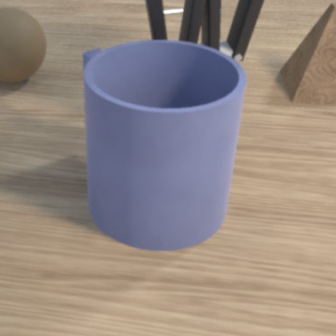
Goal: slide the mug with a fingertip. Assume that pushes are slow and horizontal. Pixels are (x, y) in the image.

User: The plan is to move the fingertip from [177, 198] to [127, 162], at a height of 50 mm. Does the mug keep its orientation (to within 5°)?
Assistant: No
